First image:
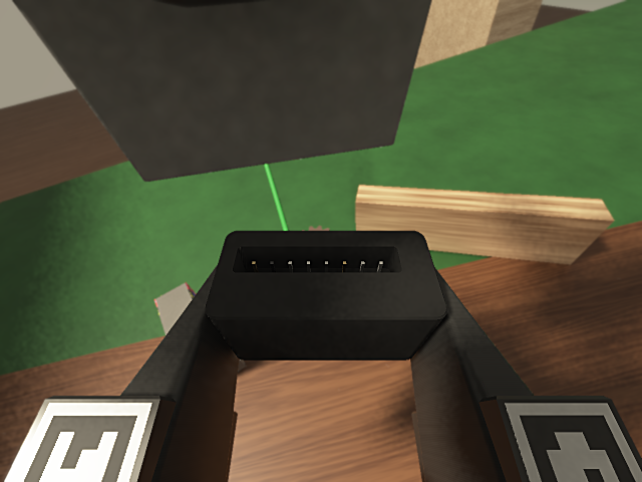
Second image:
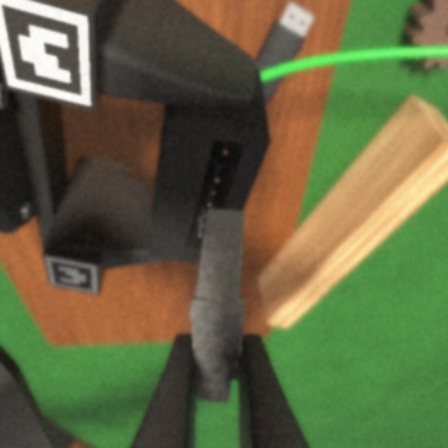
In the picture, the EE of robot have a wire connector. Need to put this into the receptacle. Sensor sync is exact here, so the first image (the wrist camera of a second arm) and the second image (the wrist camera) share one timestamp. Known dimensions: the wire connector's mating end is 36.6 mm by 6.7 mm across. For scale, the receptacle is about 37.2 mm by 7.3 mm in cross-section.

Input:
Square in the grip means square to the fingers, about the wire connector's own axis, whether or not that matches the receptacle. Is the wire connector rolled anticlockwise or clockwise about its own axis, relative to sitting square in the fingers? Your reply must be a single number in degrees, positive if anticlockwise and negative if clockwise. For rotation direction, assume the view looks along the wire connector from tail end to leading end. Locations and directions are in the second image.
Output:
0

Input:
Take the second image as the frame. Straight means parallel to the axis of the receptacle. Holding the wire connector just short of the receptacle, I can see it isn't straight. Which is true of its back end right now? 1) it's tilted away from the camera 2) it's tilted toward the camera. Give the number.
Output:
2

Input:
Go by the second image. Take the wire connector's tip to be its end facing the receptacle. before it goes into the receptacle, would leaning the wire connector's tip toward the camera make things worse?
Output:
no

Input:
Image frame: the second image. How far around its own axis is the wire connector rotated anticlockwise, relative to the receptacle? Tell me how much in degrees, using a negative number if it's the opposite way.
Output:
13

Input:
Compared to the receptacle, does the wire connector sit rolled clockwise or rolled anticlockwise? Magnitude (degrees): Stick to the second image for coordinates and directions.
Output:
Anticlockwise, 13°

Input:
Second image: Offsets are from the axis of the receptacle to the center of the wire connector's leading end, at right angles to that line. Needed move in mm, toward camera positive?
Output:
-6.1 mm

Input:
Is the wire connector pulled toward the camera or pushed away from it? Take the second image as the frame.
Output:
pulled

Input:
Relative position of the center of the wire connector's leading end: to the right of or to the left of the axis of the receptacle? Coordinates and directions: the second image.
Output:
Right

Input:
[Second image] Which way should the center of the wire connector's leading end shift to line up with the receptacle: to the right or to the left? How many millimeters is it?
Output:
Left, 2.2 mm

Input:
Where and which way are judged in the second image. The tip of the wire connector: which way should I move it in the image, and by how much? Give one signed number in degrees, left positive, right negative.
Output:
7°

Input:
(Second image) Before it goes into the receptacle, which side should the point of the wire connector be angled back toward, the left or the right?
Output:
It should be angled back toward the left.

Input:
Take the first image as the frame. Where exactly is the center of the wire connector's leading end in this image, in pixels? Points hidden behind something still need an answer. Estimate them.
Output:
(273, 149)

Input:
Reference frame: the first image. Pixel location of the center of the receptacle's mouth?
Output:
(317, 259)

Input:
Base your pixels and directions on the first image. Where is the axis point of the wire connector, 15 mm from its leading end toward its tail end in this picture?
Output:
(253, 31)

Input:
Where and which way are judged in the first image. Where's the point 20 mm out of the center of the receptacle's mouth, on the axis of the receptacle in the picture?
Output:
(316, 189)

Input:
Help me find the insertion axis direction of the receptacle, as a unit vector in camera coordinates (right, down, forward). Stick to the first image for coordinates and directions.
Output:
[0.00, 0.64, 0.77]

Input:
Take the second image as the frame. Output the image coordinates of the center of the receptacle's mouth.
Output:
(211, 203)

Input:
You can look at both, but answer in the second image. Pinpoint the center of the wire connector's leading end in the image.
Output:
(223, 272)

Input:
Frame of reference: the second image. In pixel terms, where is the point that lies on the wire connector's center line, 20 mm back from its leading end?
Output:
(214, 356)

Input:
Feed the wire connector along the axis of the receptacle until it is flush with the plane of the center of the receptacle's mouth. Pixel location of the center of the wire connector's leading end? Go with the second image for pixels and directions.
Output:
(219, 184)

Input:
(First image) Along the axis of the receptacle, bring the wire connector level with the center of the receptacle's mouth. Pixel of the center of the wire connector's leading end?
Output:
(289, 257)
